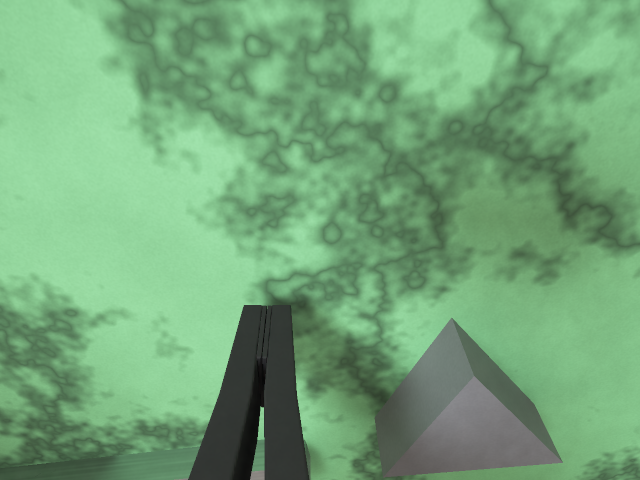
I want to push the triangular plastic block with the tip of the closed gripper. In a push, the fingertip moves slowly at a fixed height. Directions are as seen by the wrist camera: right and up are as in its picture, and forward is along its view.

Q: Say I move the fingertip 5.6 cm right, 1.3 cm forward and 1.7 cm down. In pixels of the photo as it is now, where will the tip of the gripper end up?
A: [458, 376]

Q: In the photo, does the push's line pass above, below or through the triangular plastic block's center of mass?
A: Above it

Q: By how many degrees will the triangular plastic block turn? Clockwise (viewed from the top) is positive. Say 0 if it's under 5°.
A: 21

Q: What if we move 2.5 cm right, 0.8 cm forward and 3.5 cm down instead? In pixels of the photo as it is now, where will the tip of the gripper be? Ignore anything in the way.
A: [358, 444]

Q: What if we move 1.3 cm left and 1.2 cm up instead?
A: [220, 286]

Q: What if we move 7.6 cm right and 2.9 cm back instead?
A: [617, 359]
